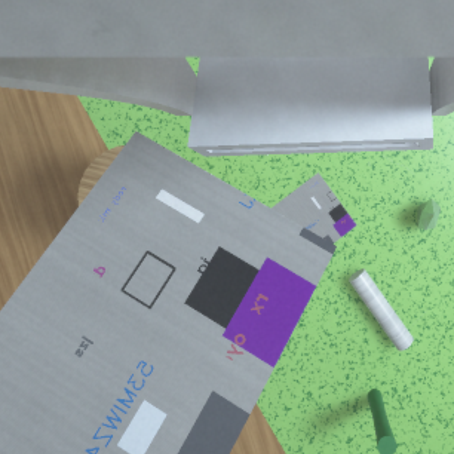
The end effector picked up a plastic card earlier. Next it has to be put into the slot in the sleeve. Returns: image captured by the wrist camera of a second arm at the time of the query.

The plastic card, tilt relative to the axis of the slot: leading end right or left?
right
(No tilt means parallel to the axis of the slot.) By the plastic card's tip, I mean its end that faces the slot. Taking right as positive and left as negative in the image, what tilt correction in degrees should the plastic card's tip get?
-28°
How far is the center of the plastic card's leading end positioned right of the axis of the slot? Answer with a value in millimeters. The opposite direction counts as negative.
-17.7
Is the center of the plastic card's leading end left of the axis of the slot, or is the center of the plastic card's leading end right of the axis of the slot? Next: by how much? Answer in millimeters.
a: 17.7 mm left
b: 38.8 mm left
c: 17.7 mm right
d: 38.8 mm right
a
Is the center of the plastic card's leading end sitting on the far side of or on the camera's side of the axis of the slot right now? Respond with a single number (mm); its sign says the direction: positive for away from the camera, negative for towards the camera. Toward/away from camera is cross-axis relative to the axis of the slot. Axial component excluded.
-8.8
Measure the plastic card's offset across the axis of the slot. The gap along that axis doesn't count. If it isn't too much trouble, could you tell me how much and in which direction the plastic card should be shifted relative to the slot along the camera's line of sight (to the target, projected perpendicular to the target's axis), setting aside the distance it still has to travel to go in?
8.8 mm away from the camera
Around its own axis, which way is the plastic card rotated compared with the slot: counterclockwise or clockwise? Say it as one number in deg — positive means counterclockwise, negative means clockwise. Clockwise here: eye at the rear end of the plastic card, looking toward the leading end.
-14
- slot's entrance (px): (309, 148)
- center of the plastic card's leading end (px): (233, 187)
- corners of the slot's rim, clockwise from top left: (210, 150), (414, 143), (414, 145), (213, 152)
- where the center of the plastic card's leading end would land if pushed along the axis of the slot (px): (239, 134)
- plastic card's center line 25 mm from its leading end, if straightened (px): (222, 306)
